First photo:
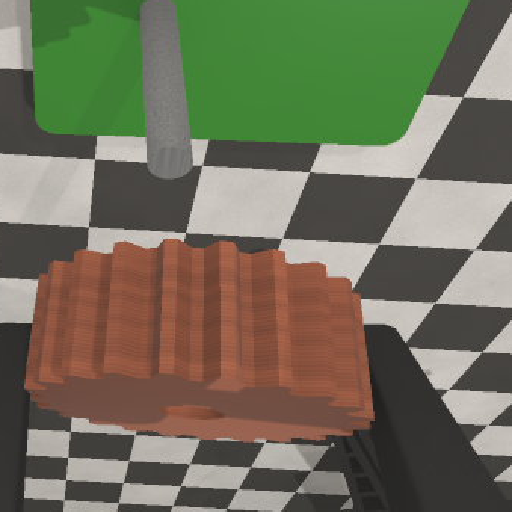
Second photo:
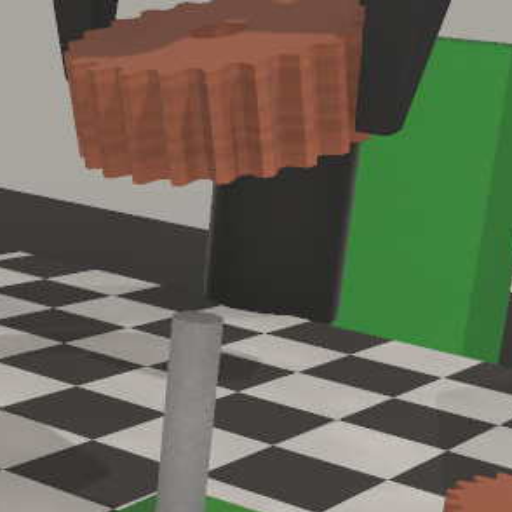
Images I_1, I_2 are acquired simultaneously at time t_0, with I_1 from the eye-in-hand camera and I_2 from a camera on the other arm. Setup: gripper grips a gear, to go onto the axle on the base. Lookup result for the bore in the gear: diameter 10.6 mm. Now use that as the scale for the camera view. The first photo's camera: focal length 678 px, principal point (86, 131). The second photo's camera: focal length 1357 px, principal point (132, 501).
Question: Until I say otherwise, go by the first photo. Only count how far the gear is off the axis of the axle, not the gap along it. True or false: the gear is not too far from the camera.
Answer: True
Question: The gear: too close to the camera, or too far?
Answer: Too close
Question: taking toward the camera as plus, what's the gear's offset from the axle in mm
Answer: +1 mm
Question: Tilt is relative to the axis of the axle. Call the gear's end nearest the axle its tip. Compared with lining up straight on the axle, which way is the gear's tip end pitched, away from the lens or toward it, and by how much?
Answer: Toward the lens, 14°
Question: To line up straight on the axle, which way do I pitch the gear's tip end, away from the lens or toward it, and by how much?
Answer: Away from the lens, 14°
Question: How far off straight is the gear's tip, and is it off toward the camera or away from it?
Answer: 14°, toward the camera
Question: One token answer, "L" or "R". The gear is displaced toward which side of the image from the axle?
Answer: R
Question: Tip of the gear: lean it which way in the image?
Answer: Left
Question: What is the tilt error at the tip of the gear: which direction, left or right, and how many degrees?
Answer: Right, 6°
